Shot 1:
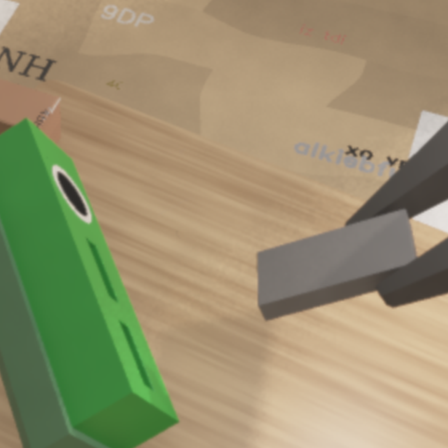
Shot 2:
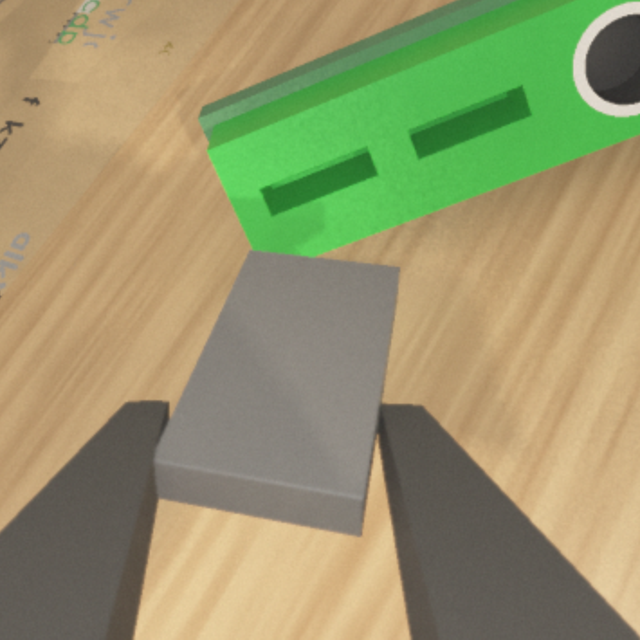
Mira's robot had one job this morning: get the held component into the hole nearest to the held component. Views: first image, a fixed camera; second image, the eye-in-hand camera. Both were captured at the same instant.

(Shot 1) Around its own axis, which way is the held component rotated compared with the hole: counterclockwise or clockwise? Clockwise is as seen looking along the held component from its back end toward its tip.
Clockwise
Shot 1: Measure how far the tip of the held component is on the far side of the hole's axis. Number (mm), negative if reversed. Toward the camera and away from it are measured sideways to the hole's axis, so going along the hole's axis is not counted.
-0.7
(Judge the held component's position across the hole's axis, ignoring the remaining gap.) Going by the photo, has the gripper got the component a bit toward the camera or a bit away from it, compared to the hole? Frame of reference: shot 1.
A bit toward the camera, 0.7 mm.
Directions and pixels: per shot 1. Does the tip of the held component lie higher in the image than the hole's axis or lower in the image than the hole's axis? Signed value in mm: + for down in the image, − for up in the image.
+1.5
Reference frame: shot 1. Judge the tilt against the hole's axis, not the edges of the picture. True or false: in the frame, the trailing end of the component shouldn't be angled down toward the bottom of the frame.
True
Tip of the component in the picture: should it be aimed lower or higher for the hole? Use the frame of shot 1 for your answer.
lower
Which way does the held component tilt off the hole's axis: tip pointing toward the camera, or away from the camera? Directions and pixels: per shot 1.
Away
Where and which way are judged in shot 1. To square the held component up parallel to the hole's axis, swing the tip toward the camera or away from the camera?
Toward
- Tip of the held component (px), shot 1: (260, 286)
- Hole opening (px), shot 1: (136, 354)
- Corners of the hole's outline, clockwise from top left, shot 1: (118, 318), (128, 326), (154, 391), (144, 384)
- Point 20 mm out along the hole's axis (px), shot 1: (191, 321)
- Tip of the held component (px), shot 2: (323, 274)
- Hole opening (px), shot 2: (318, 182)
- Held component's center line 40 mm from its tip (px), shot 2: (265, 463)
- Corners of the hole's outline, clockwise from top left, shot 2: (259, 189), (367, 147), (378, 175), (271, 216)
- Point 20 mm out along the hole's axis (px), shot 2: (324, 216)
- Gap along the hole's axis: 43.6 mm
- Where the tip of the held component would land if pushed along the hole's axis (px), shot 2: (311, 185)
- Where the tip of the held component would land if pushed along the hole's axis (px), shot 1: (138, 359)
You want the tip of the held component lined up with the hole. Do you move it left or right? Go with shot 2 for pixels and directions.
Right
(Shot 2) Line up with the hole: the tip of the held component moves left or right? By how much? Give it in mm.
Right, 1.6 mm
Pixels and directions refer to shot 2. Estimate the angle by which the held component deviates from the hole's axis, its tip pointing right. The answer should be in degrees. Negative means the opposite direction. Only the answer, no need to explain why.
+13.8
